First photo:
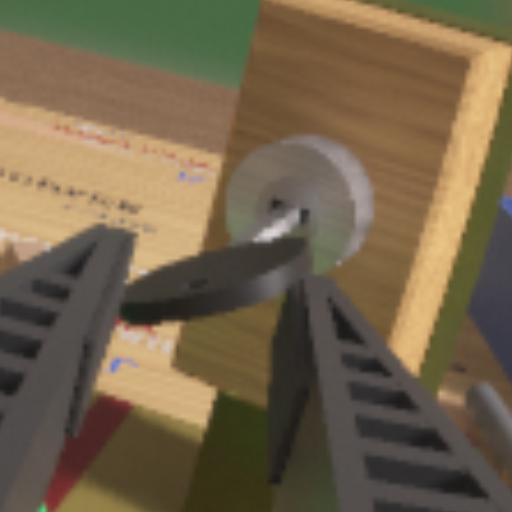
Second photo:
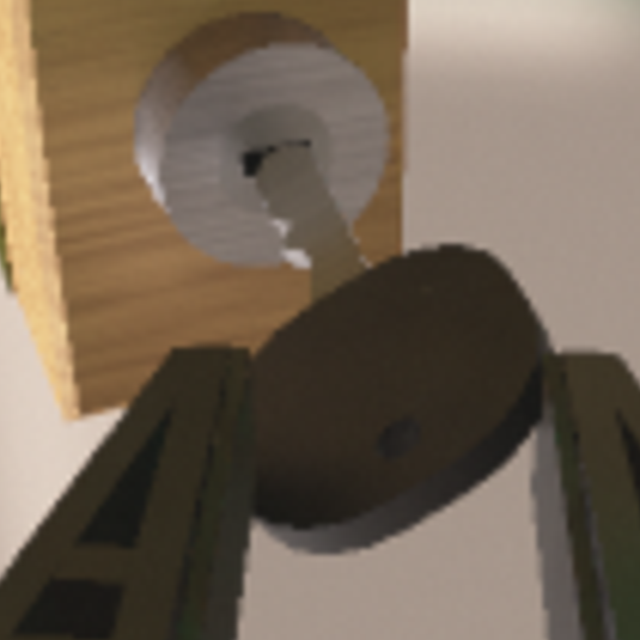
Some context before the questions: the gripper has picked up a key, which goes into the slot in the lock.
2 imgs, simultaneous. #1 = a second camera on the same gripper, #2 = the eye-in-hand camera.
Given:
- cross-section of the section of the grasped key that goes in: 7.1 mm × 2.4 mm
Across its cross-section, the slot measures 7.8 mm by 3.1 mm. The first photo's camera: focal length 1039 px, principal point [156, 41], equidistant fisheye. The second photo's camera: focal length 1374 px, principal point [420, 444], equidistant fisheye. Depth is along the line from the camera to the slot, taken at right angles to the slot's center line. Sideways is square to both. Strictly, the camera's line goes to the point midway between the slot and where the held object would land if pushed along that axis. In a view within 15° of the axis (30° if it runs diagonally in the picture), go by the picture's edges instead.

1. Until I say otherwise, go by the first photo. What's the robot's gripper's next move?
Swing the key's rear end 6° up in the image and 6° away from the camera, pivoting on its leading end. Twist it 30° clockwise, as seen from its rear end. Then push it straight in.
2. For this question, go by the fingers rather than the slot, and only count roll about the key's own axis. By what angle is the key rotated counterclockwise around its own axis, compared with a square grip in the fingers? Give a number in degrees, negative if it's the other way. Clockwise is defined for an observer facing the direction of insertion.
30
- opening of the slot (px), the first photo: [288, 212]
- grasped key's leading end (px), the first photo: [287, 212]
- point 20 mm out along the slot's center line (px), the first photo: [244, 232]
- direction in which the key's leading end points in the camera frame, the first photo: [0.36, -0.07, 0.93]
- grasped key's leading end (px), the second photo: [278, 160]
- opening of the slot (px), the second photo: [276, 159]
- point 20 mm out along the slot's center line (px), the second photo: [345, 243]
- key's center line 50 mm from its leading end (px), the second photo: [399, 432]
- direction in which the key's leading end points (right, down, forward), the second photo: [-0.27, -0.59, 0.76]
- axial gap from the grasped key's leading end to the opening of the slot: 0.4 mm
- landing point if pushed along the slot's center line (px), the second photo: [277, 158]
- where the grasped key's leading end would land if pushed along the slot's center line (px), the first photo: [288, 211]
